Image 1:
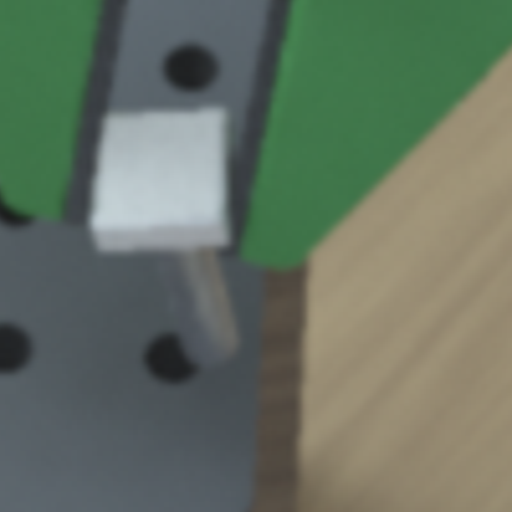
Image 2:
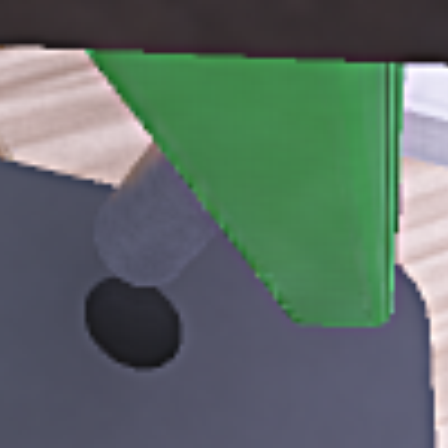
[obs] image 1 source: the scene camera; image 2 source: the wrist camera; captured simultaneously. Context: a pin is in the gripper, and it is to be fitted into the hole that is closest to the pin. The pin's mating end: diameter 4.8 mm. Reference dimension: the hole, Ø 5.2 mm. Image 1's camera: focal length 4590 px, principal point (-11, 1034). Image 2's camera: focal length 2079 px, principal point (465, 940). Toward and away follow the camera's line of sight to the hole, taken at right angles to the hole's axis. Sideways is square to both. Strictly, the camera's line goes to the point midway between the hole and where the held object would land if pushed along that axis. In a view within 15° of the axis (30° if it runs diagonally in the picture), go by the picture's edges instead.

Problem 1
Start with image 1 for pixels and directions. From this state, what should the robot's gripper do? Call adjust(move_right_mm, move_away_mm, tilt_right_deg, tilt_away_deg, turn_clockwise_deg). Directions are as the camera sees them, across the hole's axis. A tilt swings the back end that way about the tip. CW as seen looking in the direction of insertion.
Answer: adjust(-3.2, -0.4, 10, 0, 0)
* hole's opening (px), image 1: (173, 357)
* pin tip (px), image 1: (210, 344)
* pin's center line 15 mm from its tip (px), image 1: (185, 255)
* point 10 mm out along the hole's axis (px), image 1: (176, 300)
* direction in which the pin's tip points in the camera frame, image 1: [0.19, 0.37, 0.91]
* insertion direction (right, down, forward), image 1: [0.01, 0.36, 0.93]
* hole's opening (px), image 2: (133, 322)
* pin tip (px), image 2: (138, 242)
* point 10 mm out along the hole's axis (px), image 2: (201, 214)
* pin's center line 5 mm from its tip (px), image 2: (171, 204)
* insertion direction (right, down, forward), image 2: [-0.45, 0.25, 0.86]
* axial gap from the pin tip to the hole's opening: 2.0 mm
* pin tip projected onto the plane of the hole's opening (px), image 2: (125, 264)
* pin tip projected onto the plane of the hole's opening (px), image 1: (210, 355)

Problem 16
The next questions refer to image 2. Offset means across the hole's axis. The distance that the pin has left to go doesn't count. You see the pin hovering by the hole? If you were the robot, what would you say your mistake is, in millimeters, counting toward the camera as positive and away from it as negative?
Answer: -2.7 mm

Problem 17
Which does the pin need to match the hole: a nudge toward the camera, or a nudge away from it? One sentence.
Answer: It needs a nudge toward the camera.

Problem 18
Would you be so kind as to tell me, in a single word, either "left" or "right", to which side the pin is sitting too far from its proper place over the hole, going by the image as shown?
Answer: left
